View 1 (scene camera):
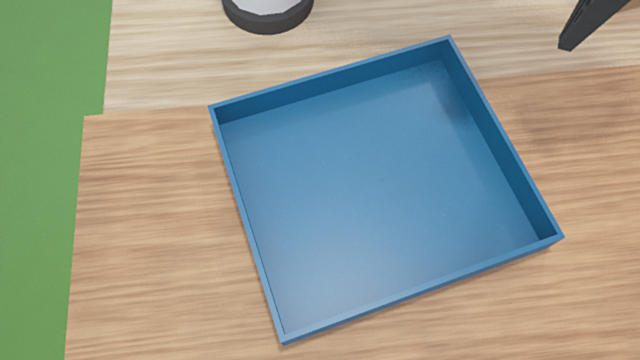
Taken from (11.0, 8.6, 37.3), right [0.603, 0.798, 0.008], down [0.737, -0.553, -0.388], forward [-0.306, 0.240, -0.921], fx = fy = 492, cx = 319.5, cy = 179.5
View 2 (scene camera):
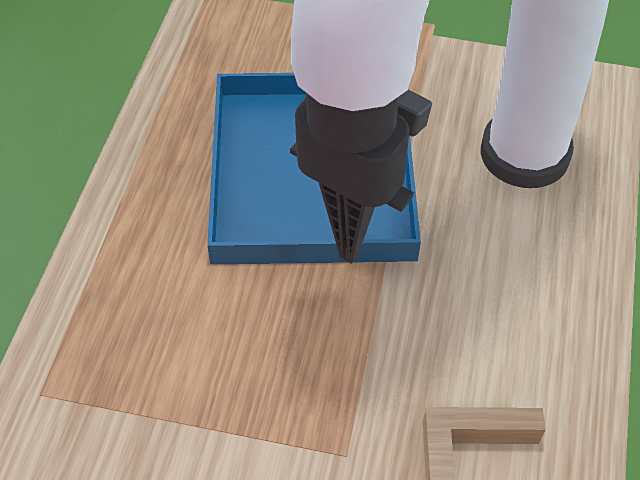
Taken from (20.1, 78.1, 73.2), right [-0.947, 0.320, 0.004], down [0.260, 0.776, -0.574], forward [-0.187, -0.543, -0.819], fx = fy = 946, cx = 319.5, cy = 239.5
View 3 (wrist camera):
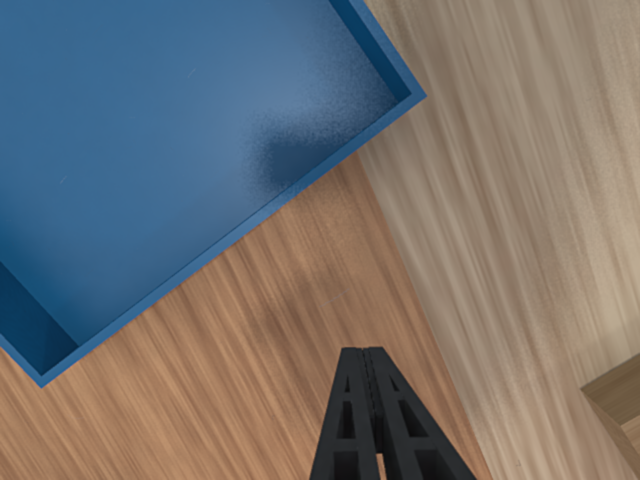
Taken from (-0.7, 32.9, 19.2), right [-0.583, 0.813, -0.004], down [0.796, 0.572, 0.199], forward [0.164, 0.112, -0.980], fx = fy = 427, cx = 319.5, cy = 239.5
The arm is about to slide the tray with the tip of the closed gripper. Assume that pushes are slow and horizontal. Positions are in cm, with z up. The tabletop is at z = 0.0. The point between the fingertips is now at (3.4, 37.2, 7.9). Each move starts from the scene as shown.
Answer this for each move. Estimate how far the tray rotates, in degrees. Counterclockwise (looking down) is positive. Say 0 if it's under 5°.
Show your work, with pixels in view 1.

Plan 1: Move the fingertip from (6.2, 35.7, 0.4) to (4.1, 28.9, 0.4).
Center of mass: (373, 179)
Path: (535, 131) to (461, 155)
Looking along the push, its line passes 0.3 cm left of the center of mass.
That leaves almost no lever to turn it.
Answer: 0

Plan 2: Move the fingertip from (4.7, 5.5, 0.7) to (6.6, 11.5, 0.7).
Center of mass: (373, 179)
Path: (227, 340) to (311, 309)
Looking along the push, its line passes 8.0 cm right of the center of mass.
Pushing on the right turns it counterclockwise.
Answer: 9

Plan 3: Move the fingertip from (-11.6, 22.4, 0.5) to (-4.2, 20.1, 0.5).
Center of mass: (373, 179)
Path: (287, 68) to (316, 140)
Looking along the push, its line passes 3.1 cm right of the center of mass.
Pushing on the right turns it counterclockwise.
Answer: 9

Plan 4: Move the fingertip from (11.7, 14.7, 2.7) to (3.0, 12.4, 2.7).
Center of mass: (373, 179)
Path: (394, 336) to (291, 255)
Looking along the push, its line passes 9.2 cm left of the center of mass.
Pushing on the left turns it clockwise.
Answer: -24

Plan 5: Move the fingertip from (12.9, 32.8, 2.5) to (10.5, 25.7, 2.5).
Center of mass: (373, 179)
Path: (586, 200) to (496, 230)
Looking along the push, its line passes 7.3 cm left of the center of mass.
Pushing on the left turns it clockwise.
Answer: -12

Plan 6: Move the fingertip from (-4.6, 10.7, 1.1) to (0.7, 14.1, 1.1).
Center of mass: (373, 179)
Path: (217, 198) to (292, 224)
Looking along the push, its line passes 5.9 cm right of the center of mass.
Pushing on the right turns it counterclockwise.
Answer: 13
